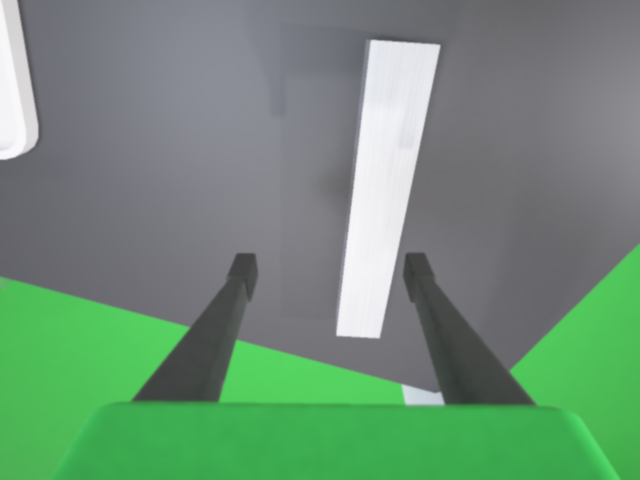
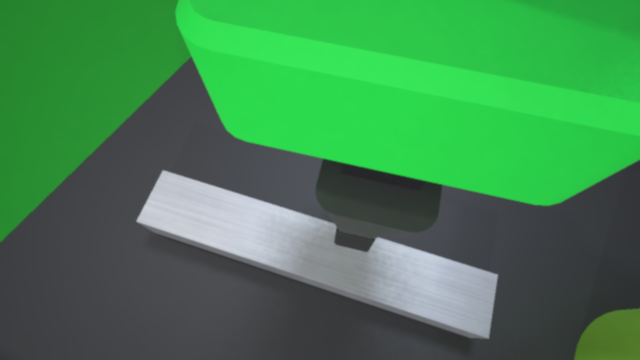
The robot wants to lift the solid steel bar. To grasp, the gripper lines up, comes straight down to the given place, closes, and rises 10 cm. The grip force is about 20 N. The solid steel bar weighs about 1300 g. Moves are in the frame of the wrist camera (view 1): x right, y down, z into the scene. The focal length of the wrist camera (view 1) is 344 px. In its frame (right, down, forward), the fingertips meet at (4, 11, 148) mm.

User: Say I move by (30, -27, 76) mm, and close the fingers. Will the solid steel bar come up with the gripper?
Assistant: Yes.
